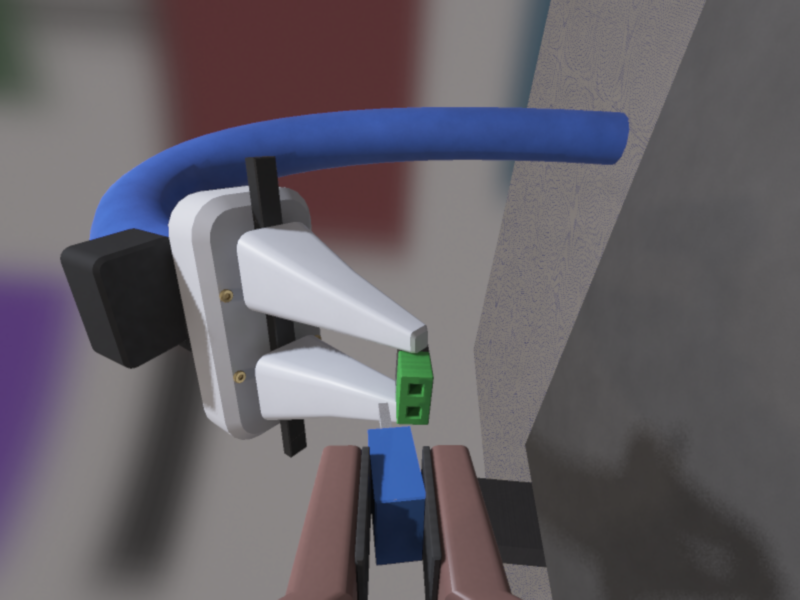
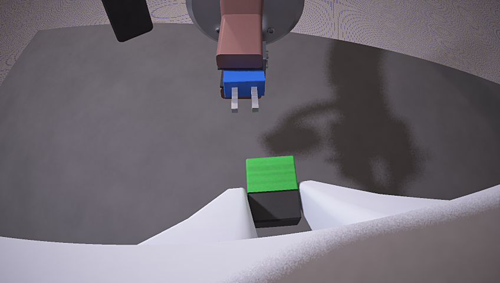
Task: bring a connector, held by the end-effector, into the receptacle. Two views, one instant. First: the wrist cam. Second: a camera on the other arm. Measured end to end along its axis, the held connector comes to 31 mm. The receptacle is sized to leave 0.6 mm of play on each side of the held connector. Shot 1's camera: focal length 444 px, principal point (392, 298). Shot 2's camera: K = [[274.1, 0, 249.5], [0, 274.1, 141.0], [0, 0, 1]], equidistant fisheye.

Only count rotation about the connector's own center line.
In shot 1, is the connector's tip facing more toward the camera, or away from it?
away
